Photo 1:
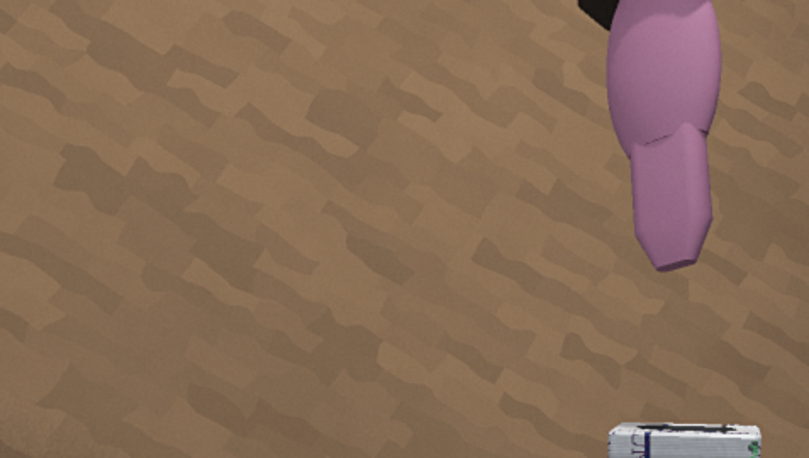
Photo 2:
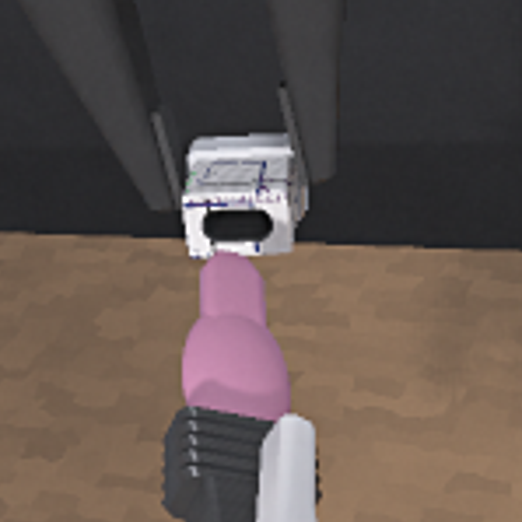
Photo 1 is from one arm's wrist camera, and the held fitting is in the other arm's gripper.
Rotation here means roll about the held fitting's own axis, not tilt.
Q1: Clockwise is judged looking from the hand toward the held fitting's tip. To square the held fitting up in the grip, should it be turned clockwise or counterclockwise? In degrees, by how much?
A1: Clockwise, 12°
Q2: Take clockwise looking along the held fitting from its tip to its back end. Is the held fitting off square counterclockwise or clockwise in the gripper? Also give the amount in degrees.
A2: Clockwise, 12°
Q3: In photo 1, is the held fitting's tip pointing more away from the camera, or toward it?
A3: Toward
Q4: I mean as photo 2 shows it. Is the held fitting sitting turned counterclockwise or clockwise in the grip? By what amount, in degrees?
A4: Counterclockwise, 12°
